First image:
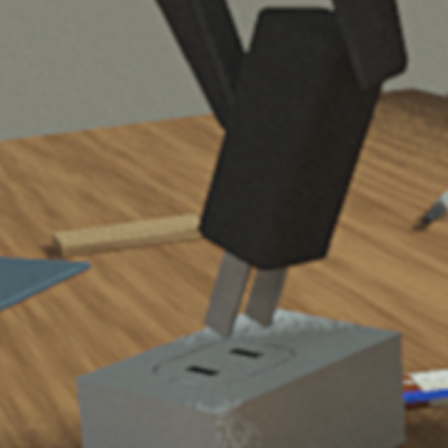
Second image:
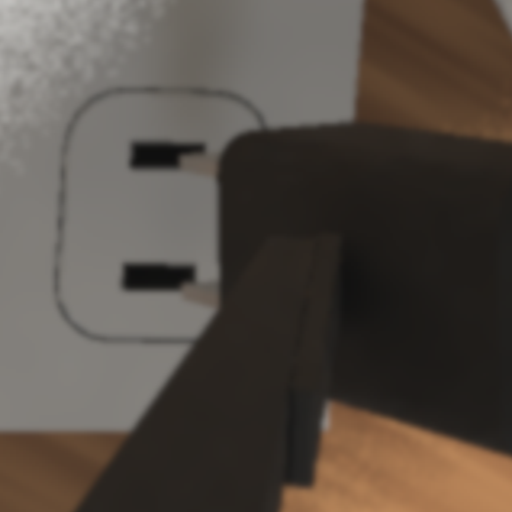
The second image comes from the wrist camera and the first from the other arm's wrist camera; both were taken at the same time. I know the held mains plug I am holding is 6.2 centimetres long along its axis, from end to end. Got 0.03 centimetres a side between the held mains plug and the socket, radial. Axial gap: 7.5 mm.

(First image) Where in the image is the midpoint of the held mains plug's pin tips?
[236, 326]
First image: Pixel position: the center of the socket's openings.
[224, 361]
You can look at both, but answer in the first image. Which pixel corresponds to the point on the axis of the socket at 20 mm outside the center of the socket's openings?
[216, 264]
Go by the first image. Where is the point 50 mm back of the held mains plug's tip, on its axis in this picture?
[310, 85]
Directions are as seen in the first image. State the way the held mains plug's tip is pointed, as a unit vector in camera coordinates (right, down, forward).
[-0.27, 0.85, 0.46]
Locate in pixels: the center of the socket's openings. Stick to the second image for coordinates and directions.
[163, 216]
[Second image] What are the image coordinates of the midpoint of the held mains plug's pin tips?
[206, 224]
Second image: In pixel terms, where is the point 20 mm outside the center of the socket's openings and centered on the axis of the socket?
[197, 270]
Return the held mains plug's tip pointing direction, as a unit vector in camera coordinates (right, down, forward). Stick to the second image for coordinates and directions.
[-0.55, -0.04, 0.83]
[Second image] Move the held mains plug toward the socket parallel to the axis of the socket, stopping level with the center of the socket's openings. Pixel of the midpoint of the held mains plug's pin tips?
[193, 205]
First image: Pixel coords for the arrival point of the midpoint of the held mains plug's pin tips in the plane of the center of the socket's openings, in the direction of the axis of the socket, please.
[239, 362]
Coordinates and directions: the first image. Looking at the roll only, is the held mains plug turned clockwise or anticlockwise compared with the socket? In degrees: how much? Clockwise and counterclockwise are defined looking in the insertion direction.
anticlockwise, 3 degrees
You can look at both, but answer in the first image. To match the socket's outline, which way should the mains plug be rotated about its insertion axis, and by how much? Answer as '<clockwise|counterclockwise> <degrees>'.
clockwise 3
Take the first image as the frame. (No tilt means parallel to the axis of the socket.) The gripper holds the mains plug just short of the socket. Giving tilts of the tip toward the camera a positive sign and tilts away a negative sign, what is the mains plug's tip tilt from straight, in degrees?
-8°
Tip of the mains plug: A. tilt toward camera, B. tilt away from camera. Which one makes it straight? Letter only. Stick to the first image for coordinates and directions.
A
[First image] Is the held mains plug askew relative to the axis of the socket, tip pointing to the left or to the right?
left
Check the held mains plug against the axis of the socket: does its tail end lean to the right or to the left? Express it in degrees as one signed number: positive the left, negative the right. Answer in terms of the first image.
-20
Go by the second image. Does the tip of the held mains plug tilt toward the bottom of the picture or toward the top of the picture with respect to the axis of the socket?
down
